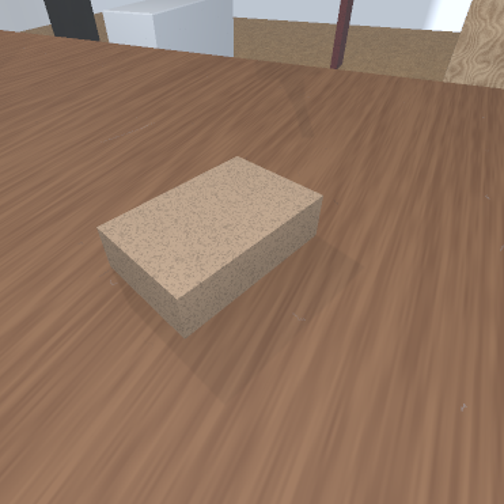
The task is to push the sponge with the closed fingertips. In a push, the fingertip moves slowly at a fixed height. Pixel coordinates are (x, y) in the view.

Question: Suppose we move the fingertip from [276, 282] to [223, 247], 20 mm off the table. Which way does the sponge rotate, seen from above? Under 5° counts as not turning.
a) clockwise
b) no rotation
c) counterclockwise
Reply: a
